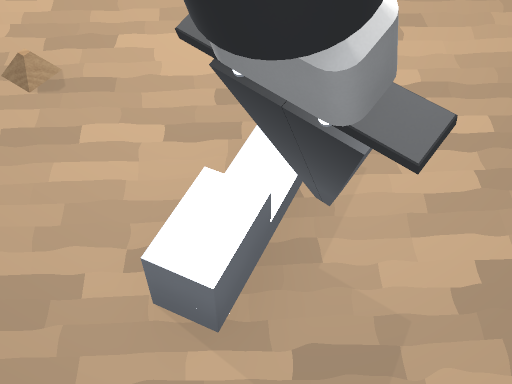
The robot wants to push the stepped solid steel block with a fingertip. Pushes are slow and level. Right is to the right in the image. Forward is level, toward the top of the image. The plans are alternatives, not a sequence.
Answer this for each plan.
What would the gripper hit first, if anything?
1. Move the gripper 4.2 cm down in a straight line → Nothing
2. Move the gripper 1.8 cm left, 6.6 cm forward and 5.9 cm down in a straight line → The stepped solid steel block
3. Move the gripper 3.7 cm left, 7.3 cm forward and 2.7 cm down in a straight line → Nothing
